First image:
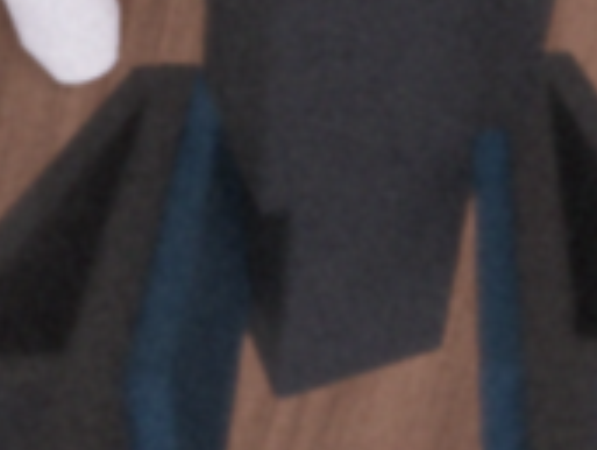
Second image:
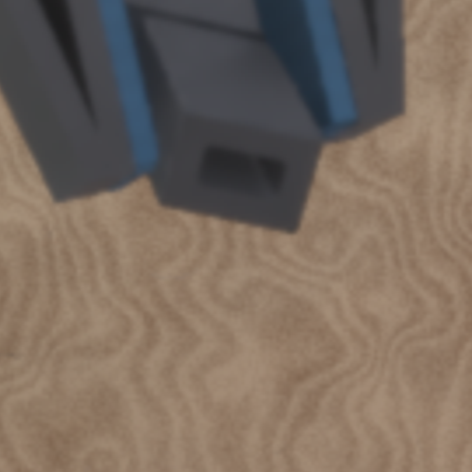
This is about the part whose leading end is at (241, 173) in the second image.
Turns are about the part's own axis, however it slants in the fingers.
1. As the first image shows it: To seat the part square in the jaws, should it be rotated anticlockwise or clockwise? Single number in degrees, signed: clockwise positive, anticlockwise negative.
+22
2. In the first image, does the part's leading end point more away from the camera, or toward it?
Away
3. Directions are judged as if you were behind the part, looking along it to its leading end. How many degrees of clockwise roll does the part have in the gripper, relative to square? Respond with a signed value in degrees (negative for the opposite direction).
-22
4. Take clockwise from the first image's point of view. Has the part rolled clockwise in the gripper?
No
